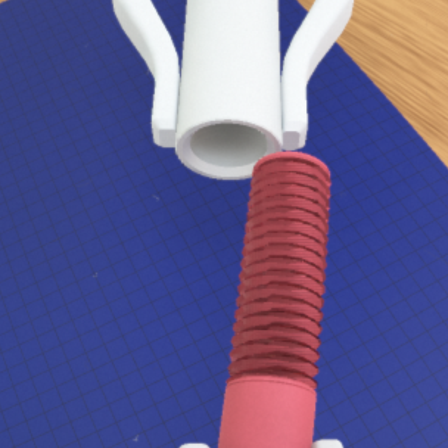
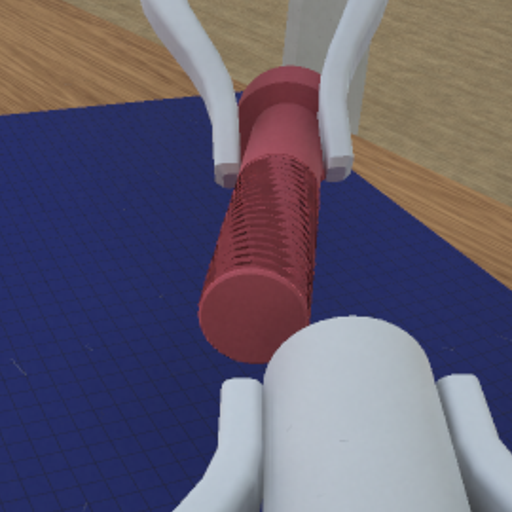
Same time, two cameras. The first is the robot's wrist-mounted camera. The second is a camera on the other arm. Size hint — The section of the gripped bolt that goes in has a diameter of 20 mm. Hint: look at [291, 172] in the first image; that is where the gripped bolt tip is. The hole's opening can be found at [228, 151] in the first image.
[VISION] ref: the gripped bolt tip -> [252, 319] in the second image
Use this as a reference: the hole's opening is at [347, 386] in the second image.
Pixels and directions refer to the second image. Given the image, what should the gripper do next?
Tilt the gripped bolt's tail end 5° left, pivoting on its tip. Move the gripped bolt 15.3 mm right and 8.0 mm to the far side. Then slide it straight in.
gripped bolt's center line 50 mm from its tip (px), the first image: [273, 365]
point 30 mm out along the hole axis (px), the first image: [225, 252]
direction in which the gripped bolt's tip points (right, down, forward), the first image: [0.14, -0.86, 0.49]
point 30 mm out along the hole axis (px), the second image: [335, 298]
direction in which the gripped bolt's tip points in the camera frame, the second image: [-0.09, 0.29, -0.95]
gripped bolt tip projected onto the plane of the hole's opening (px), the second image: [252, 353]
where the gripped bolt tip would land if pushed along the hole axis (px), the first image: [290, 137]
